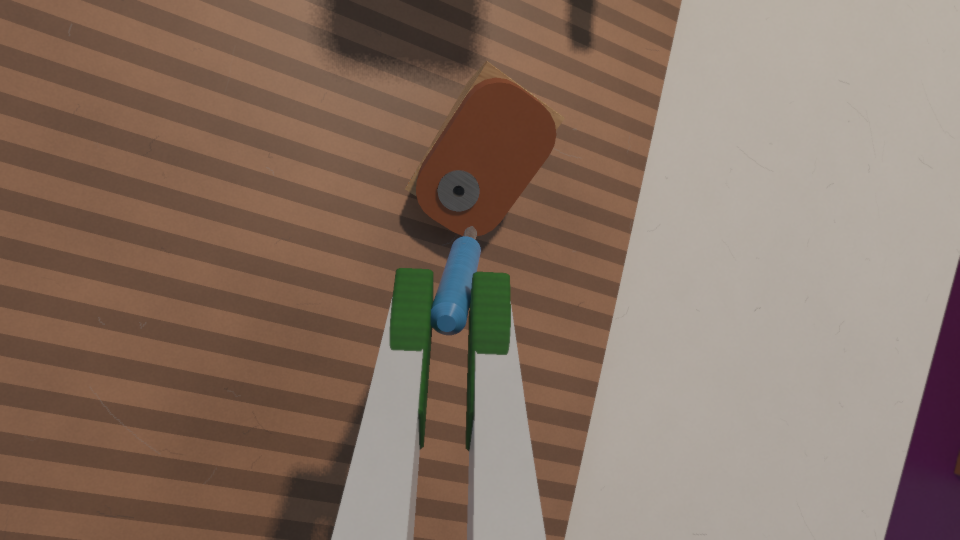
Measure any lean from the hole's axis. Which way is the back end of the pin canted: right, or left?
It's canted left.

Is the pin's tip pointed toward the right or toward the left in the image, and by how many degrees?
Toward the right, 7°

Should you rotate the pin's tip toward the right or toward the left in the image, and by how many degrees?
Toward the left, 7°

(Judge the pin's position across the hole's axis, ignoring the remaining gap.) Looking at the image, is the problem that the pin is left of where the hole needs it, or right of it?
It's right of it.

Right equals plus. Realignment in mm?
-3.7 mm
